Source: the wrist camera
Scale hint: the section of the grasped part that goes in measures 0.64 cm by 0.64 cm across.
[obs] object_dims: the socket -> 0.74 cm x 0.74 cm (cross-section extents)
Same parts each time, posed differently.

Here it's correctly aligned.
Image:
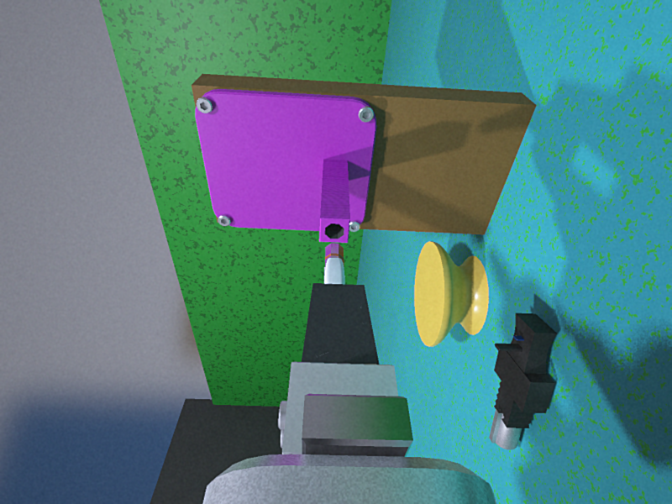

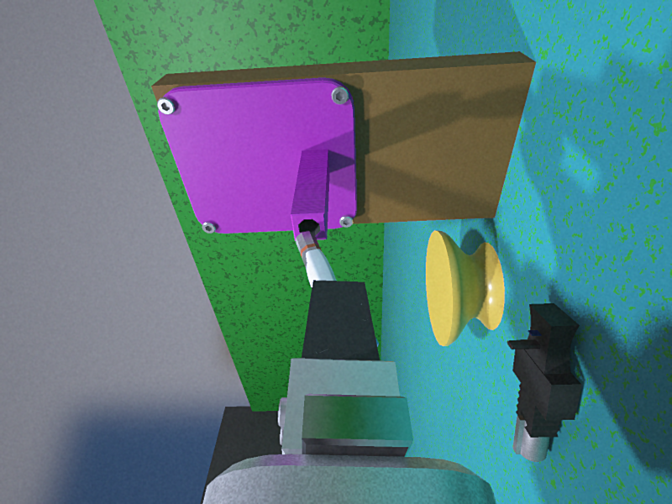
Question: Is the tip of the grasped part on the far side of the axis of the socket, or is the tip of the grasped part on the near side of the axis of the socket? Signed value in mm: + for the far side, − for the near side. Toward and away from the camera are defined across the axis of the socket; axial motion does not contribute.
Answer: +2

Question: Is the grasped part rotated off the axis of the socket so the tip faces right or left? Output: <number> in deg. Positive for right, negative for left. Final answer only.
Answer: -22

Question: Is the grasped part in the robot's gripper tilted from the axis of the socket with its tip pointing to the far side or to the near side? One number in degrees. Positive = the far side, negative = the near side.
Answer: -10

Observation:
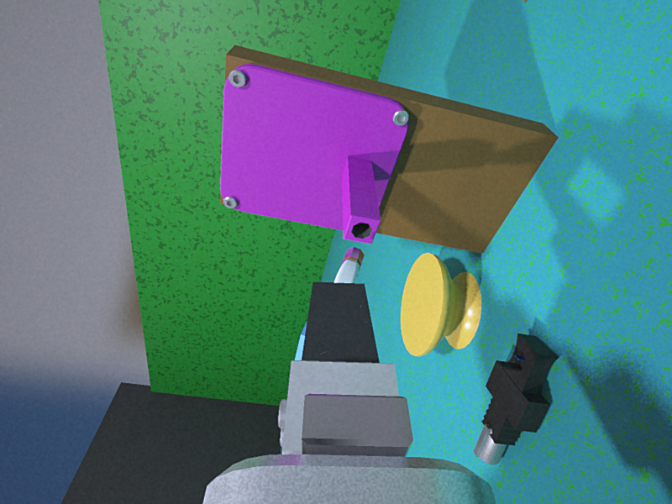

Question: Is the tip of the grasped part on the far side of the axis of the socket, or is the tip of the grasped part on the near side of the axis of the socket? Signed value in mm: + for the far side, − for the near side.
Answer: +3

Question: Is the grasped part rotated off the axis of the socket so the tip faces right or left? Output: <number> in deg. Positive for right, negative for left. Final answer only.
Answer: +15

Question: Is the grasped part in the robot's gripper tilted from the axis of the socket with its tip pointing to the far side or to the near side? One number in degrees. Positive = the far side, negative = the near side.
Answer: +4

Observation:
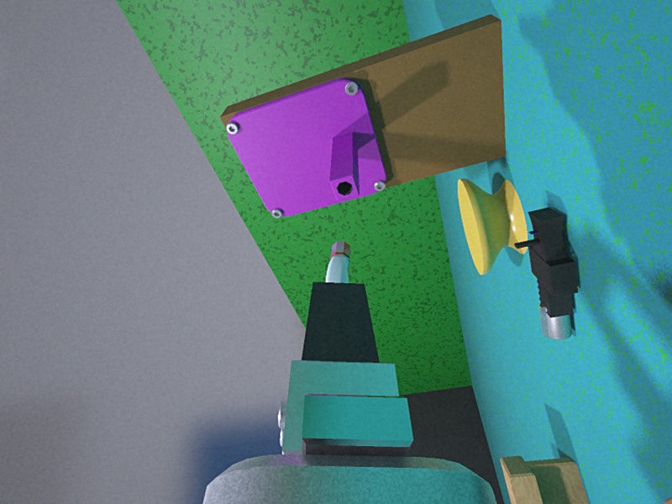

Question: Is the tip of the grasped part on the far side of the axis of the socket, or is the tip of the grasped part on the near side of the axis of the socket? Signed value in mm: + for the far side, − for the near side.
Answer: -6

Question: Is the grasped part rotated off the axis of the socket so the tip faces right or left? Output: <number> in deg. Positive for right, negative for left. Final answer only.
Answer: +4

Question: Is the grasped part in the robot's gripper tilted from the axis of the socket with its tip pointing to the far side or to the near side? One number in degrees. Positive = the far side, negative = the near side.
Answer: -1

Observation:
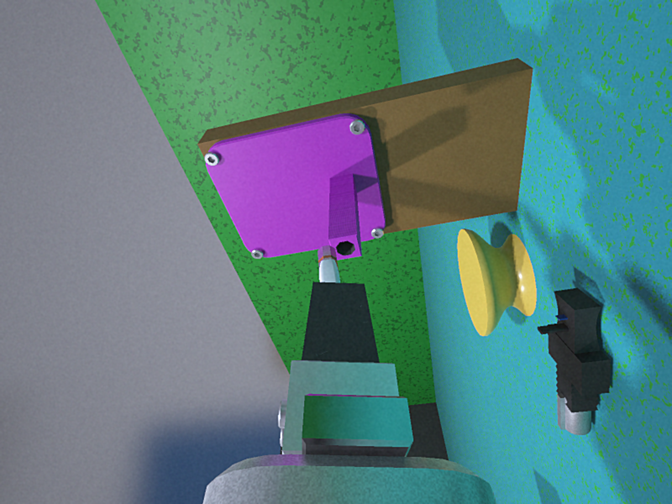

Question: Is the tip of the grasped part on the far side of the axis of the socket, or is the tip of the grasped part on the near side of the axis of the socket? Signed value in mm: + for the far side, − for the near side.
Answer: -7

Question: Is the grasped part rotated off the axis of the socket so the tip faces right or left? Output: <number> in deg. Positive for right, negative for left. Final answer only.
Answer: -5

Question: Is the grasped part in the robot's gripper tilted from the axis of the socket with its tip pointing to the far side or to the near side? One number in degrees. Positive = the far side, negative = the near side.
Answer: +1

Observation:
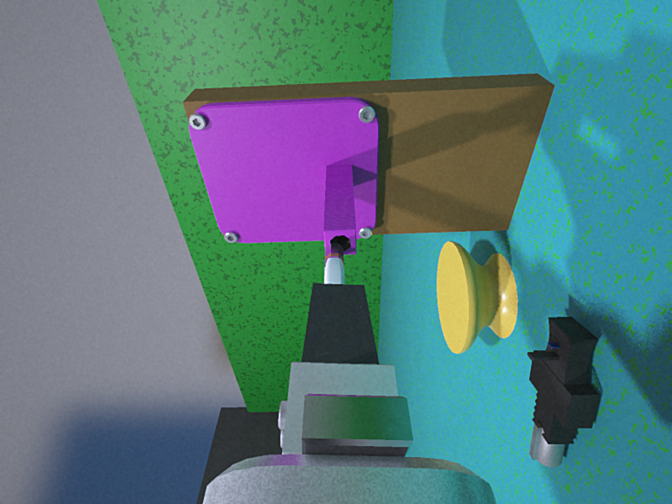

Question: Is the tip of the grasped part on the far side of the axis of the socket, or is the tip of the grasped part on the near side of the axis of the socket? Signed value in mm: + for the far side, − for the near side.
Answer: +3

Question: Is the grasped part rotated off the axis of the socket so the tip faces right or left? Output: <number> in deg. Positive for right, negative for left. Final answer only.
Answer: 0

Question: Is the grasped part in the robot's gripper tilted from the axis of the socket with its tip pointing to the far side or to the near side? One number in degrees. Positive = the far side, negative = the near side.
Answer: 0

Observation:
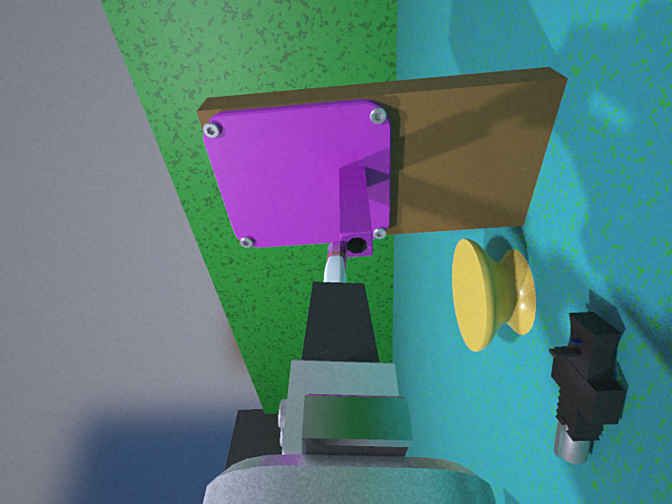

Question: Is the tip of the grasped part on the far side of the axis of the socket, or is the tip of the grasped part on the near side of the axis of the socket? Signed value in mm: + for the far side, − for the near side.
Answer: 0

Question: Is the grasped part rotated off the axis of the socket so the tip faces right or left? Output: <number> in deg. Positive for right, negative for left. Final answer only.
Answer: +2

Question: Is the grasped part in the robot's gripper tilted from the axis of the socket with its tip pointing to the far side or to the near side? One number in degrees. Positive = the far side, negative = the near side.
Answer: -2

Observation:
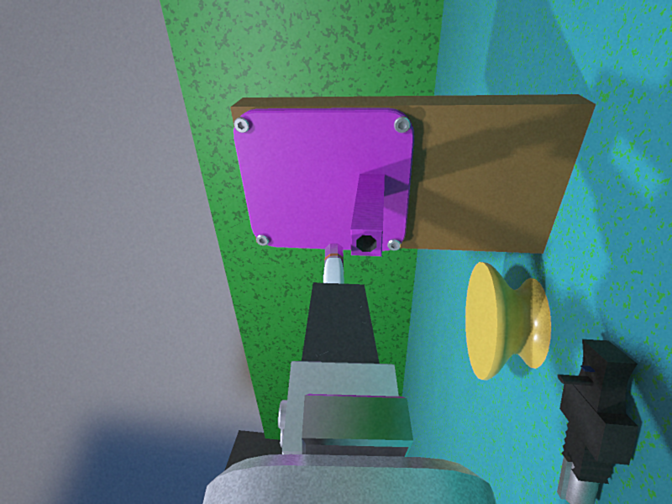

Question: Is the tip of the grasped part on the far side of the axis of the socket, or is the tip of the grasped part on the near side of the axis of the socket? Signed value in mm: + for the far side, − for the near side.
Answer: +3

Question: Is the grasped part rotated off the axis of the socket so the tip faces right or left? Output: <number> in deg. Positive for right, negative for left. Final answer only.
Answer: -7

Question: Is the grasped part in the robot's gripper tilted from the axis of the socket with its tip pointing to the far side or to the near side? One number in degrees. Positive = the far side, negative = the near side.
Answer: -4
